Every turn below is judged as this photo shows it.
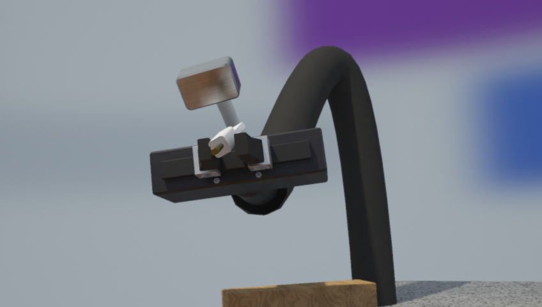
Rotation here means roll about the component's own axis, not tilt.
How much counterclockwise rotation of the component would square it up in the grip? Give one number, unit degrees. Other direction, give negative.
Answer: -23.2
